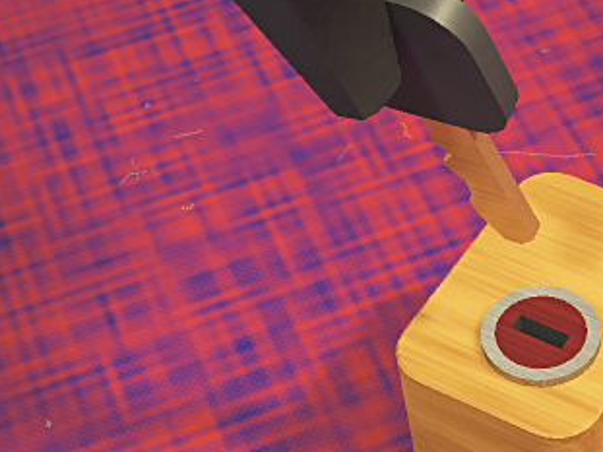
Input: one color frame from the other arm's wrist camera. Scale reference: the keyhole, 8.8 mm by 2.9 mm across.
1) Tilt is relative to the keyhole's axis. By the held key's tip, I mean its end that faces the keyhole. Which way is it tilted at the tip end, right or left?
right

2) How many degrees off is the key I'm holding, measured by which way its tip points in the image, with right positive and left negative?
15°

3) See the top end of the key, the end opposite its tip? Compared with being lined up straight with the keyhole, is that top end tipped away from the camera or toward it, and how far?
Toward the camera, 13 degrees.

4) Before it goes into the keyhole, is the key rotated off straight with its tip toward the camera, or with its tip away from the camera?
It's rotated with its tip away from the camera.

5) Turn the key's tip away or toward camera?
toward

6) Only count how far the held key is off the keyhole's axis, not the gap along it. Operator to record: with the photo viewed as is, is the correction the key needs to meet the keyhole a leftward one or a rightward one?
Rightward

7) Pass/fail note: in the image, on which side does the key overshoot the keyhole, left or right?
Left

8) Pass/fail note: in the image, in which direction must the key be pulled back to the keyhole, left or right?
Right
